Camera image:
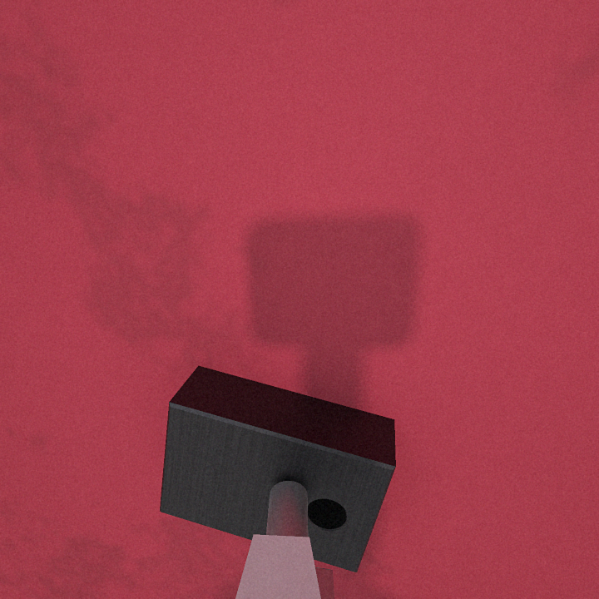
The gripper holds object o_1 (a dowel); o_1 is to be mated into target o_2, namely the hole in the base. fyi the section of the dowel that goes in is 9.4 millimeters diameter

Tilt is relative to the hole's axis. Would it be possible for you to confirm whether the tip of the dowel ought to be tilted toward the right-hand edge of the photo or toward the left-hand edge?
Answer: It ought to be tilted toward the right-hand edge.
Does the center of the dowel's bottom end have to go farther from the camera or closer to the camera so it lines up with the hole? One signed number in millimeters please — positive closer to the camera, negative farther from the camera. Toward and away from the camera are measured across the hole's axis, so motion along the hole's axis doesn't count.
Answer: -4
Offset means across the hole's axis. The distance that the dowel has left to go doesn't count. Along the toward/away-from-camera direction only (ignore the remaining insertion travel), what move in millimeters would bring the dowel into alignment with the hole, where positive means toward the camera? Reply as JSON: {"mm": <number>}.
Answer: {"mm": -4}
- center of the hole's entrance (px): (326, 515)
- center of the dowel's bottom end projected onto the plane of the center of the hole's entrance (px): (289, 492)
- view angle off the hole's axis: 48°
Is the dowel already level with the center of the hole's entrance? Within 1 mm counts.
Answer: yes
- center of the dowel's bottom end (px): (288, 495)
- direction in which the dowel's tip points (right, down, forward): [0.00, -0.38, 0.93]
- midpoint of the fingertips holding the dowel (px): (277, 588)
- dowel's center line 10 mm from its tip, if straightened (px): (279, 529)
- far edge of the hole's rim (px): (323, 529)
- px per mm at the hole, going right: 4.0
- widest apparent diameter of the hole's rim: 40 px
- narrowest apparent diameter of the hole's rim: 29 px
